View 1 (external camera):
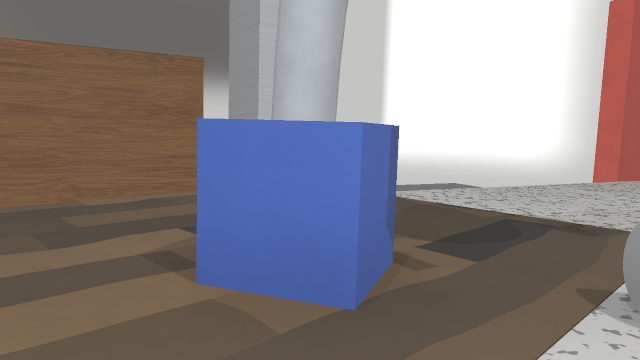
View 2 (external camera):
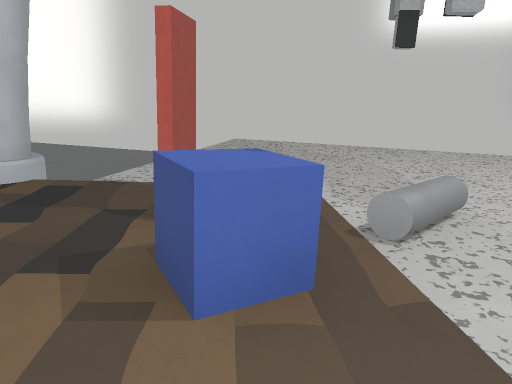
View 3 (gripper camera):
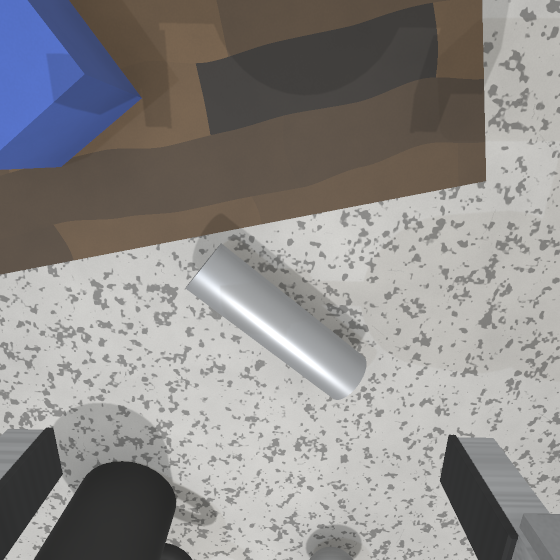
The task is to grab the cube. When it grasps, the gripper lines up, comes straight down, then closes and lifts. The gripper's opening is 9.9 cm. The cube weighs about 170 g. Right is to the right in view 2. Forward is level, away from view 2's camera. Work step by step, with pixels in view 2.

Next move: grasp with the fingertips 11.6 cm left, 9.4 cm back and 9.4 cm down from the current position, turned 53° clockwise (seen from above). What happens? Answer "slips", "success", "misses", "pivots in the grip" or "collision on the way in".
Open fingertips: [122, 219] and [320, 196]
Their height above the table: 3.5 cm
Way in: clear.
The fingers overlap it by 2.2 cm from their tips.
Width at the pads: 5.7 cm
Once gripped, the pads press on it head-on.
Weight: about 170 g
Center of mass: [231, 218], 0.4 cm horizontally from the middle of where it's gripped
The pads can hold that.
Answer: success
